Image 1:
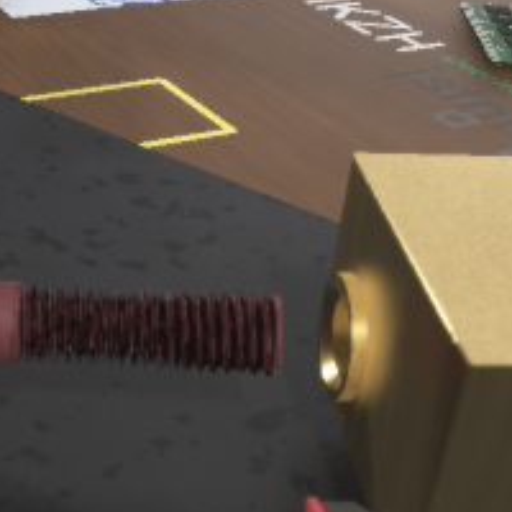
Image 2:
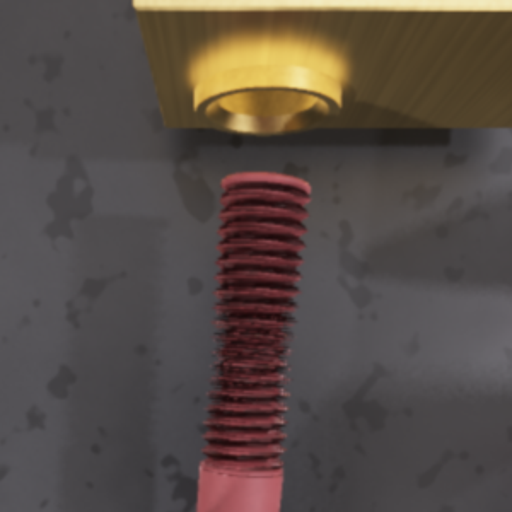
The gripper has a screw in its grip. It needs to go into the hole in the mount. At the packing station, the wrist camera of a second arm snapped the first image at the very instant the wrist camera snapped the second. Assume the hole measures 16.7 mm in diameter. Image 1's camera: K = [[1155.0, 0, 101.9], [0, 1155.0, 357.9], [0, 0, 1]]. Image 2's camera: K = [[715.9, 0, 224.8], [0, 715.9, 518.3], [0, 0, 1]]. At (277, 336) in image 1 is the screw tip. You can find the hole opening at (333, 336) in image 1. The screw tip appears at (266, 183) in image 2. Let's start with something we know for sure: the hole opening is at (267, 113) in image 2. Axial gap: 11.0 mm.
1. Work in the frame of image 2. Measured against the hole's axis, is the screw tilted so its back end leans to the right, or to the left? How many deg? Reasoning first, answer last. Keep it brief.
Tip at (266, 183)
50 mm back along its center line: (241, 470)
If it were straight, that would be at (263, 471)
The difference has a component of 21.6 px to the left
At about 5.35 px/mm, that's 21.6 / 5.35 = 4.0 mm
Its back end leans asin(4.0 / 50) = 5° that way, so its tip points to the right
So: Left, 5°
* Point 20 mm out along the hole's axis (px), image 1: (230, 335)
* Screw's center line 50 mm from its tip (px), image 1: (15, 322)
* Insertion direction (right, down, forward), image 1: [1.00, 0.01, 0.07]
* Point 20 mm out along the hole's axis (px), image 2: (265, 239)
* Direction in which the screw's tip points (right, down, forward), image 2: [0.08, -0.97, -0.22]
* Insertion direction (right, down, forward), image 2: [0.00, -0.98, -0.21]
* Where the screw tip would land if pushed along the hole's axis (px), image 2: (267, 113)
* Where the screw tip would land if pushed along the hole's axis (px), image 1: (333, 336)
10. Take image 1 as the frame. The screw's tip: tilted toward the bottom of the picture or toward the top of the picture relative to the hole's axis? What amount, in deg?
Down, 2°
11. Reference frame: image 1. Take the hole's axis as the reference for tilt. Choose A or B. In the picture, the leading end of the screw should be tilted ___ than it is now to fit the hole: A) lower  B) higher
B
